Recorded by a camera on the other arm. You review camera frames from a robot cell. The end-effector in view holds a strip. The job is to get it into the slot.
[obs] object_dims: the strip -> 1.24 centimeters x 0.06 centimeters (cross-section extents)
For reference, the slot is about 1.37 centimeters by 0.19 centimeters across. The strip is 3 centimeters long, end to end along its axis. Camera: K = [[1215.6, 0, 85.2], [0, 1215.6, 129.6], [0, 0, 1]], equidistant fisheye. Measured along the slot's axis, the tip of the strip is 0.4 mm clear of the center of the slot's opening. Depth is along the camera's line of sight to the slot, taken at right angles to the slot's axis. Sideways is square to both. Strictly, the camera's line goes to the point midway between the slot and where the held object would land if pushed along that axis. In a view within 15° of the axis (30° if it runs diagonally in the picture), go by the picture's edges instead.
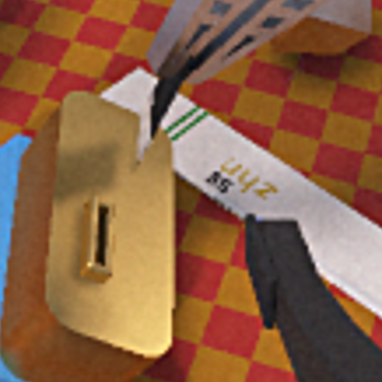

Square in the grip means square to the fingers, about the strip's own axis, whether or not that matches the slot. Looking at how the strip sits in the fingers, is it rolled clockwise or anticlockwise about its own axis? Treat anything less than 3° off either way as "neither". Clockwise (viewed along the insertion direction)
Clockwise
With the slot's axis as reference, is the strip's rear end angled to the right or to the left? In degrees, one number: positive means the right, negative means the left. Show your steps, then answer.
Tip at (133,149)
20 mm back along its center line: (171,79)
If it were straight, that would be at (188,84)
The difference has a component of 16.1 px to the left
At about 5.55 px/mm, that's 16.1 / 5.55 = 2.9 mm
Its rear end leans asin(2.9 / 20) = 8° that way, so its tip points to the right
Answer: -8
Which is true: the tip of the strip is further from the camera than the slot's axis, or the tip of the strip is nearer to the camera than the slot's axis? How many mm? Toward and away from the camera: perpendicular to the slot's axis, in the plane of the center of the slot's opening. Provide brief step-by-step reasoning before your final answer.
Tip at (133,149), slot at (102,233)
Gap along the axis ≈ 0.4 mm
Pushed straight in, it lands at (132,150)
Its miss has a component of 82.2 px further from the camera
Scale that way ≈ 3.57 px/mm
Offset = 82.2 / 3.57 = 23.0 mm
Answer: Further, 23.0 mm
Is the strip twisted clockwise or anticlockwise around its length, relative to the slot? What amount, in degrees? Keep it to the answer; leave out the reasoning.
Clockwise, 1°
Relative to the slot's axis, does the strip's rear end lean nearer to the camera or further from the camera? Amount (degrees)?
Nearer, 6°
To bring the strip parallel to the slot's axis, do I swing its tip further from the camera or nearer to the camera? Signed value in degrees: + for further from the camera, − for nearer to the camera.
-6
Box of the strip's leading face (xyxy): [130, 126, 136, 174]
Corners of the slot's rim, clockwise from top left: (99,203), (108,206), (105,266), (96,262)
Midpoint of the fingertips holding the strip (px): (172,69)
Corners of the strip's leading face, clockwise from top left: (133,126), (136,126), (133,174), (130,173)
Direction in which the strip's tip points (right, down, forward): [-0.31, 0.64, 0.70]
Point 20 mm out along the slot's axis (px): (161,167)
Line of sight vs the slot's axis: 47°
